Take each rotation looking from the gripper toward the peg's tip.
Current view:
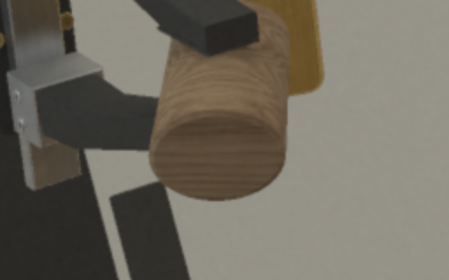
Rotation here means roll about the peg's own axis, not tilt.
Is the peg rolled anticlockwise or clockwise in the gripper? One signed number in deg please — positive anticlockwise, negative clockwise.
7
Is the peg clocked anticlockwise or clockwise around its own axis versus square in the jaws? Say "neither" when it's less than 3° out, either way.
Anticlockwise
